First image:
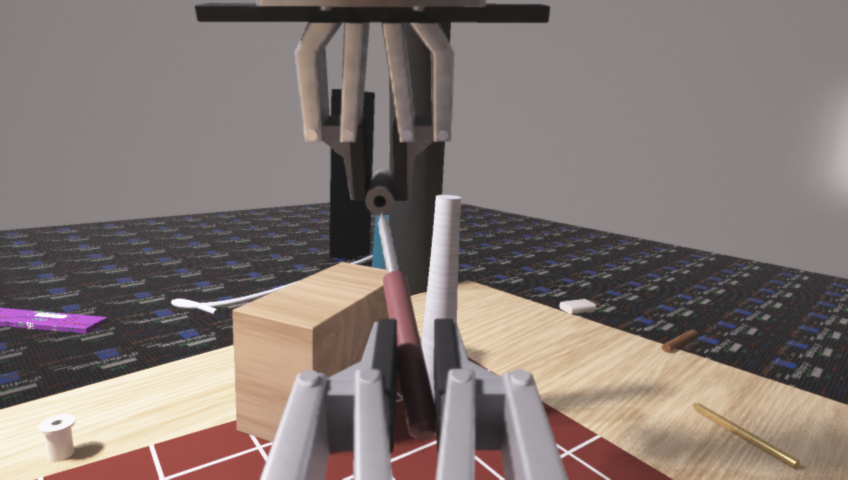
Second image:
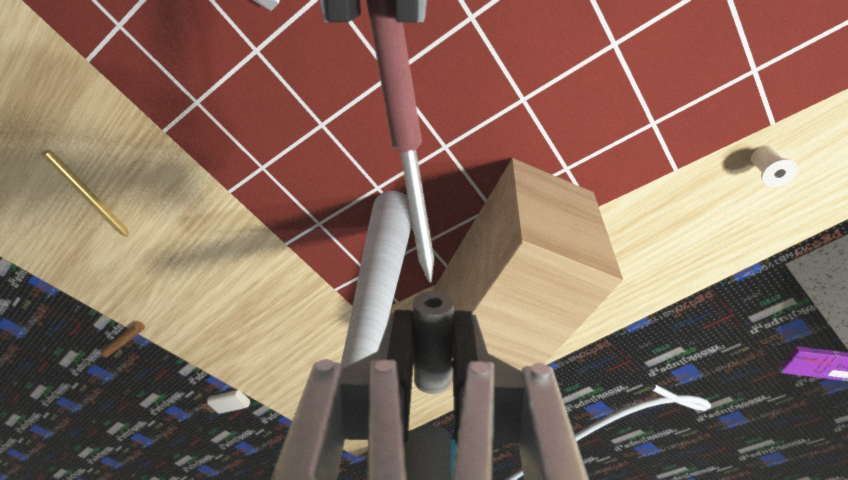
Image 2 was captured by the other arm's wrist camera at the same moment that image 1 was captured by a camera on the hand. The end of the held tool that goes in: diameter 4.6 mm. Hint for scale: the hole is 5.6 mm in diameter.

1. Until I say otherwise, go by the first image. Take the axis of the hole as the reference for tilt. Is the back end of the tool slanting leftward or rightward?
It slants rightward.
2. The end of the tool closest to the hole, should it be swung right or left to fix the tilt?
It should be swung right.
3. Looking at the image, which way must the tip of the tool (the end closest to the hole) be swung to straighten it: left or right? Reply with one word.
right
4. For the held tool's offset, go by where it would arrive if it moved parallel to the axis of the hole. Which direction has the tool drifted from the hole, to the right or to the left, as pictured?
It has drifted to the right.
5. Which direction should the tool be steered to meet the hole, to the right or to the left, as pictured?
It should be steered to the left.
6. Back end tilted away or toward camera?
away
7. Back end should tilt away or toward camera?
toward
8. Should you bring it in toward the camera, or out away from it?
In toward the camera
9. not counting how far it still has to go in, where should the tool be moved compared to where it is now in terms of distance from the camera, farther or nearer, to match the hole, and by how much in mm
nearer, 4 mm
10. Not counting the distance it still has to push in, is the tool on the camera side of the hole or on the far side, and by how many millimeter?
On the far side, 4 mm.
